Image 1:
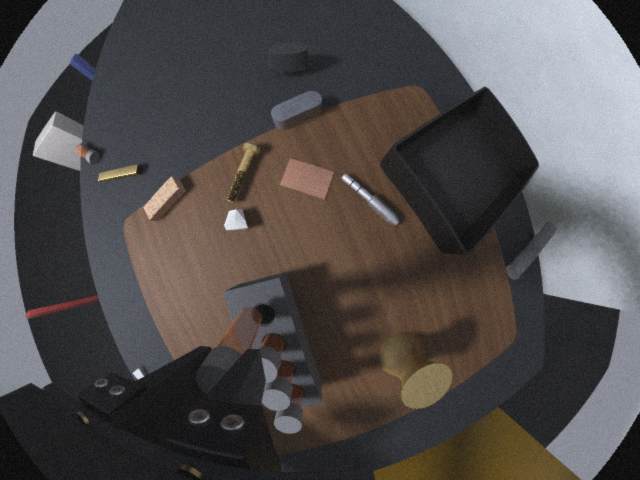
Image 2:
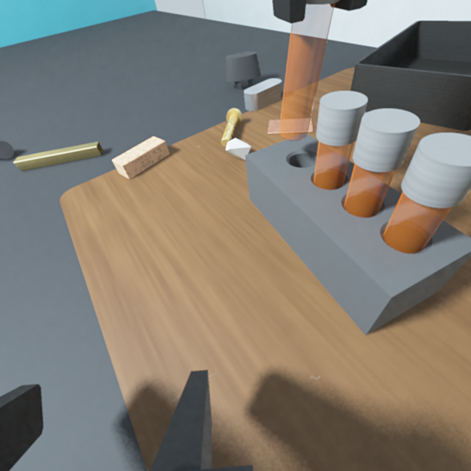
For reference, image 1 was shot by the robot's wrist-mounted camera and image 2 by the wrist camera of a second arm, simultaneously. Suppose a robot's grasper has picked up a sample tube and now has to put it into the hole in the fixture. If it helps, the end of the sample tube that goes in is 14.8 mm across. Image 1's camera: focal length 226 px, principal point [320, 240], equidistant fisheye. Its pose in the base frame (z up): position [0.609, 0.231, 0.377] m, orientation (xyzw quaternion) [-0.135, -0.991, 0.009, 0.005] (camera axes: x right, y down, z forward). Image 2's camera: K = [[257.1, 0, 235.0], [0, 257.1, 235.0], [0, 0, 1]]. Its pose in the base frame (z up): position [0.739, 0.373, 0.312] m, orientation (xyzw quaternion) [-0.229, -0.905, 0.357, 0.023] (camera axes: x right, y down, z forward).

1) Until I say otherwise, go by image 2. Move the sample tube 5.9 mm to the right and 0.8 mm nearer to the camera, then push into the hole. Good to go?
Not yet. Swing the sample tube's rear end 6.2 degrees to the left and 2.6 degrees further from the camera, pivoting on its tip. Then make that move, and guide it straight in.
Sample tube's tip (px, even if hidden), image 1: [250, 316]
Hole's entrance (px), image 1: [263, 315]
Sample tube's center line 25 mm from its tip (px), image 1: [241, 334]
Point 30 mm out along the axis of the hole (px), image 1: [251, 330]
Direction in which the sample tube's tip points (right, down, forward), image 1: [-0.09, -0.06, 0.99]
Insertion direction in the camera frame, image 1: [-0.01, 0.02, 1.00]
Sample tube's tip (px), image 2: [292, 134]
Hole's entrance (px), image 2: [302, 158]
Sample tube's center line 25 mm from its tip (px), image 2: [301, 83]
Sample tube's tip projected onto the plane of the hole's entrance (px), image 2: [291, 157]
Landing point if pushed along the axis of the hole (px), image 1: [256, 310]

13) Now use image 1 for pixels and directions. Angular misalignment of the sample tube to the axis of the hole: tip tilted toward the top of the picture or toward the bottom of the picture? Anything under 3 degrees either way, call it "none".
Up

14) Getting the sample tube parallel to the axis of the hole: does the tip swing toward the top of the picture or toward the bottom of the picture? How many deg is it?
4.7 degrees down
